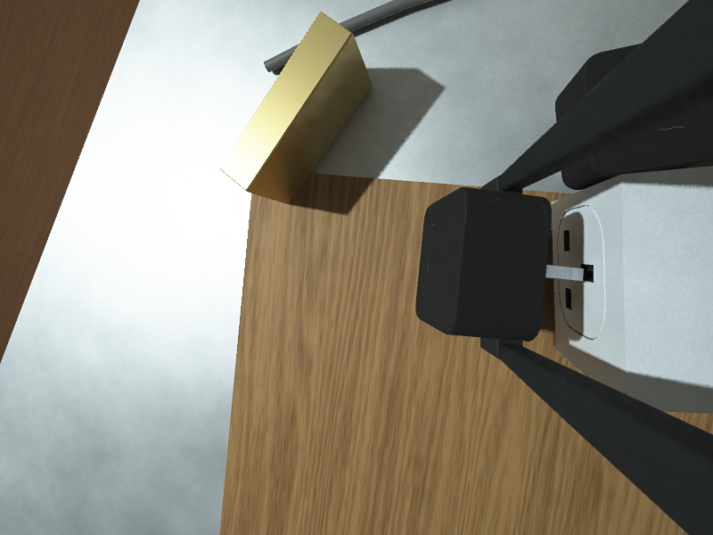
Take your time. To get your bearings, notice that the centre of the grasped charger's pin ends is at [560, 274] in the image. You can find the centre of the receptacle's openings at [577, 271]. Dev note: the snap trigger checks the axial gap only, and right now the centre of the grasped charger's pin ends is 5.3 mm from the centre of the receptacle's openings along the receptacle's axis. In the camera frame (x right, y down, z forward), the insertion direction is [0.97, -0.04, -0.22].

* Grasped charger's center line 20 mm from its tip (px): [507, 268]
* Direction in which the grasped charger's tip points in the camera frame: [0.99, 0.10, 0.10]
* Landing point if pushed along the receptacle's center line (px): [576, 273]
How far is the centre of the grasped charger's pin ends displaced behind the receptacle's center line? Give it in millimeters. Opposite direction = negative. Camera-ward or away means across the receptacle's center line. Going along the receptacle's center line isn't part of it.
1
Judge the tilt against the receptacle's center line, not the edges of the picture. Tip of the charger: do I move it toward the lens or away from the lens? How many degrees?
Toward the lens, 19°
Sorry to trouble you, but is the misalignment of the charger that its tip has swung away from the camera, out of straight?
Yes
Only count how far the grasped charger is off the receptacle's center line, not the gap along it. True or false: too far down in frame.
True
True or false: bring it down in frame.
False
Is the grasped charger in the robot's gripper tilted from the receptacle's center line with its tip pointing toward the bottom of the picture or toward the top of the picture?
Down
